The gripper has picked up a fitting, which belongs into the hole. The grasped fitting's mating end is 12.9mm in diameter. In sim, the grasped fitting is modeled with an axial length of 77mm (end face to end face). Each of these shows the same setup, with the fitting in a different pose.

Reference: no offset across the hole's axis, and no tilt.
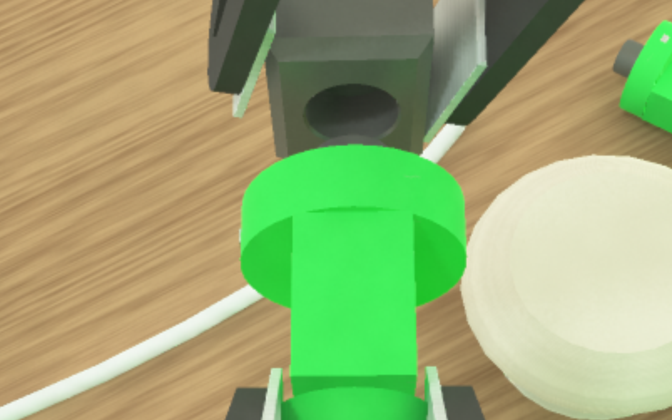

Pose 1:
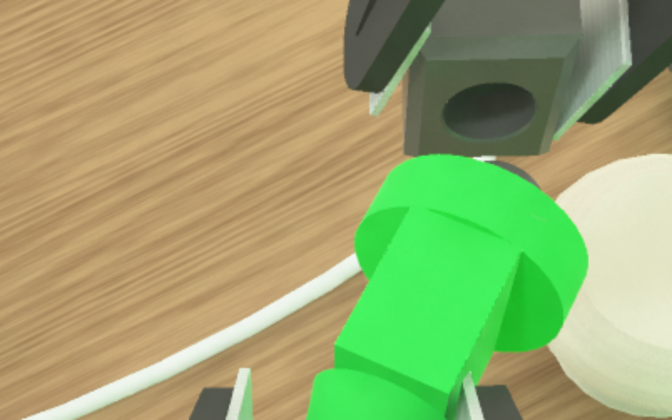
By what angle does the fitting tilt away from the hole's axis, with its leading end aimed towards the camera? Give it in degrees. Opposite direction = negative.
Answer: -8

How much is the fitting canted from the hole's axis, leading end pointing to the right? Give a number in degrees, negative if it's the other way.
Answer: +25
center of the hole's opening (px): (489, 114)

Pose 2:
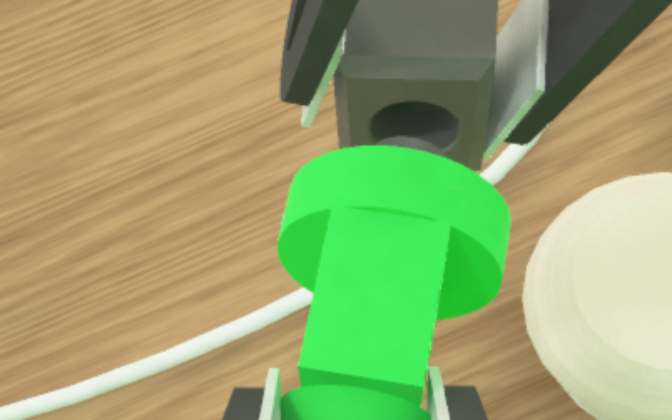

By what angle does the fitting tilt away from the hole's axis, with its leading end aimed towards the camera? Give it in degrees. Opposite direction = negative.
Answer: 0

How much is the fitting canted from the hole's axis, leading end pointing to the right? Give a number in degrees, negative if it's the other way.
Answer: +6
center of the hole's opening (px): (414, 130)

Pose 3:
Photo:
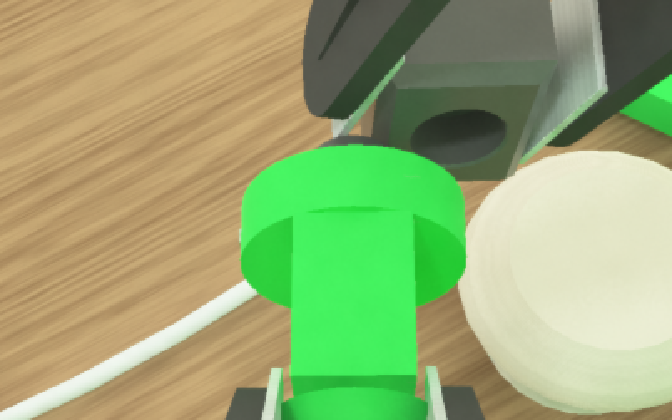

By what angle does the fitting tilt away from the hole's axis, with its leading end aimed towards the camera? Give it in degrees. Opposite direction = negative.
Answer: -2

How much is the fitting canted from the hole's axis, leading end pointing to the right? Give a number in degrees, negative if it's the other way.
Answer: +3
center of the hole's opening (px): (458, 140)

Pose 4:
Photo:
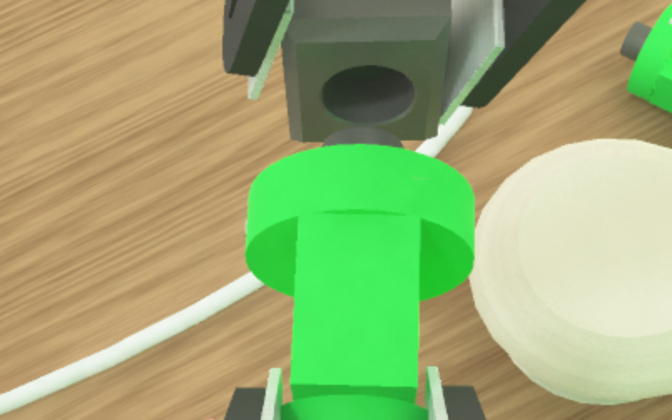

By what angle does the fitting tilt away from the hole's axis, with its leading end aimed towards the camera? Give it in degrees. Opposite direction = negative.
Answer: +3

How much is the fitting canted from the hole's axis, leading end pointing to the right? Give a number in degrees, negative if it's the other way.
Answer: +2
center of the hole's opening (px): (367, 97)
